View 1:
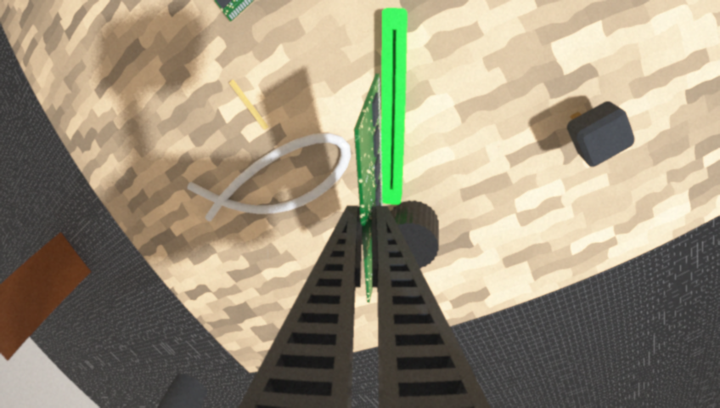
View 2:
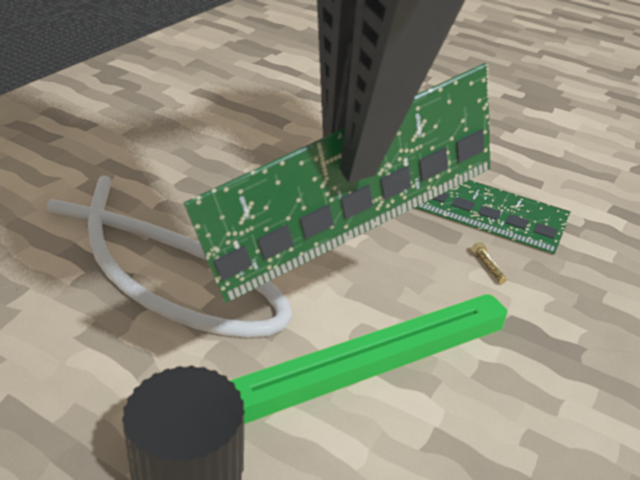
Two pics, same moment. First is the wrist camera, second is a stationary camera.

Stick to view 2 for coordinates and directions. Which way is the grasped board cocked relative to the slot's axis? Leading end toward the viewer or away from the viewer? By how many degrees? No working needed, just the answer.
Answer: 8° away
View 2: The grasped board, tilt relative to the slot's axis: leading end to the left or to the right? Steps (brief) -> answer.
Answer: Leading end at (363, 232)
30 mm back along its center line: (349, 157)
If it were straight, that would be at (374, 150)
The difference has a component of 24.1 px to the left
At about 3.42 px/mm, that's 24.1 / 3.42 = 7.0 mm
Its rear end leans asin(7.0 / 30) = 13° that way, so its leading end points to the right
Final answer: Right
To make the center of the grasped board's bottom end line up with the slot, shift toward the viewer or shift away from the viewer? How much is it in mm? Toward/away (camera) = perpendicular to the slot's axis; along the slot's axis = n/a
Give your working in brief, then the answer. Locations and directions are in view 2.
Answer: View 2: leading end at (363, 232), slot at (373, 346)
View 1: leading end at (380, 171), slot at (392, 114)
Let g be the gap along the axis, d the offset away from view 2's camera, and s the offset to the right in view 2
s ≈ -9.2 mm
In view 2 it looks 35.3 mm out along the axis: 0.71 g + 0.71 d + 0.02 s = 35.3
In view 1 it looks 3.5 mm across the axis (right is positive): -0.95 d + 0.32 s = 3.5
Solving: g = 56.8 mm, d = -6.8 mm
Final answer: 6.8 mm away
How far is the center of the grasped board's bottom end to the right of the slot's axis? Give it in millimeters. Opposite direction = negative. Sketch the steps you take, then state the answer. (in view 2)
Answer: Leading end at (363, 232), slot at (373, 346)
Gap along the axis ≈ 57.0 mm
Pushed straight in, it lands at (346, 355)
Its miss has a component of 24.9 px to the left
Scale that way ≈ 2.69 px/mm
Offset = 24.9 / 2.69 = 9.3 mm
Final answer: -9.3
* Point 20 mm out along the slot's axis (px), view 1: (389, 124)
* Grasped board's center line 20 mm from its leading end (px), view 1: (372, 201)
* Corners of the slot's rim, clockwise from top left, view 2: (256, 384), (471, 310), (473, 313), (258, 388)
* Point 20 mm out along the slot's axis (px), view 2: (379, 307)
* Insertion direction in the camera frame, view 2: [-0.08, 0.79, 0.61]
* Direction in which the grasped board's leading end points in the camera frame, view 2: [0.18, 0.71, 0.68]
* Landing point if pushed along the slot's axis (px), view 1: (392, 132)
